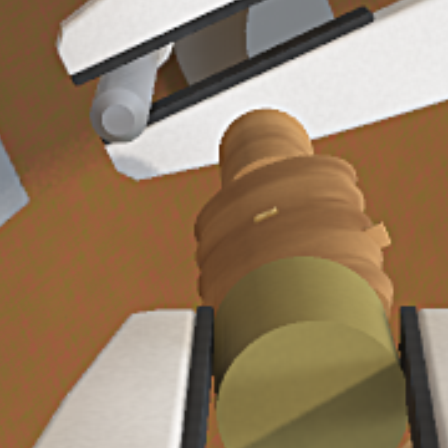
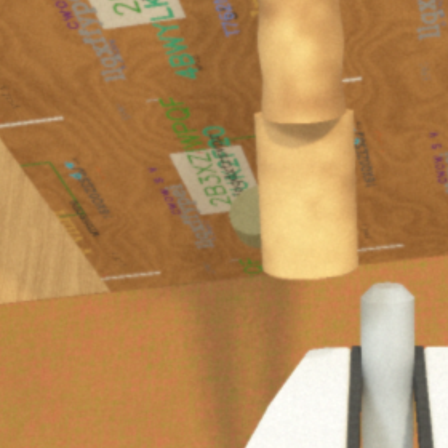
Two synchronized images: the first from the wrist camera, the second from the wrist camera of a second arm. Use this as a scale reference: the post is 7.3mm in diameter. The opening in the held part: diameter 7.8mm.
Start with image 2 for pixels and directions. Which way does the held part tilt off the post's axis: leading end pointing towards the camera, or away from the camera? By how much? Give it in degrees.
away, 3 deg
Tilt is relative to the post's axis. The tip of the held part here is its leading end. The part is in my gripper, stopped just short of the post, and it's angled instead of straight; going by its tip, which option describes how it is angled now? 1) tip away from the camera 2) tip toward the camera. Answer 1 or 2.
1
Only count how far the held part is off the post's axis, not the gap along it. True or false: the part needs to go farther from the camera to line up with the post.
True
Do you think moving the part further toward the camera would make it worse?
Yes
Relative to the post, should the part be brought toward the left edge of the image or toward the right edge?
It should be brought toward the right edge.
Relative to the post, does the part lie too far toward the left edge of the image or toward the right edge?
It lies too far toward the left edge.
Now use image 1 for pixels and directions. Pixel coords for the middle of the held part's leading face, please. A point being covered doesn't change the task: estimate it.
(265, 152)
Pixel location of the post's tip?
(118, 120)
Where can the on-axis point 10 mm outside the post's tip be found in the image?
(112, 145)
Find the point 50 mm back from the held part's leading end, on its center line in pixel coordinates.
(296, 316)
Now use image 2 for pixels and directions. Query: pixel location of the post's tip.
(387, 285)
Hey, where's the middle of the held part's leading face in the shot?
(310, 268)
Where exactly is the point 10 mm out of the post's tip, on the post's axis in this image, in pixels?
(387, 213)
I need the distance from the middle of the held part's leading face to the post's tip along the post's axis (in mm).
5.7 mm
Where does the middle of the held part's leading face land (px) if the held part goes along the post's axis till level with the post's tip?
(311, 314)
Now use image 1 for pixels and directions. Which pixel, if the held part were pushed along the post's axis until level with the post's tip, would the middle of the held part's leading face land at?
(264, 137)
